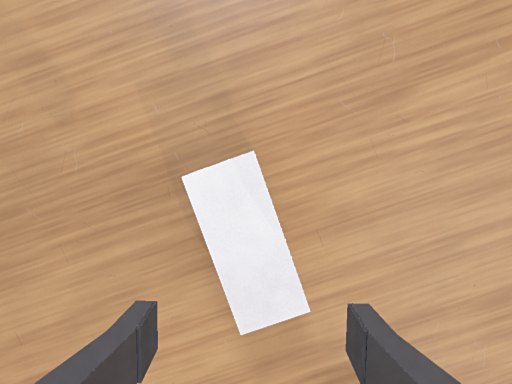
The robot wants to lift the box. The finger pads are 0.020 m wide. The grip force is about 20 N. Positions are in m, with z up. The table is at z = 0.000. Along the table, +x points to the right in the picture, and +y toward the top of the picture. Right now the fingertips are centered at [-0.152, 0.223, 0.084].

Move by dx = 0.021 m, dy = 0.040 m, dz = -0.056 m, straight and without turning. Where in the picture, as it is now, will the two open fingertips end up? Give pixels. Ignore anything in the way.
[219, 206] and [362, 208]

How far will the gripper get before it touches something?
About 0.049 m
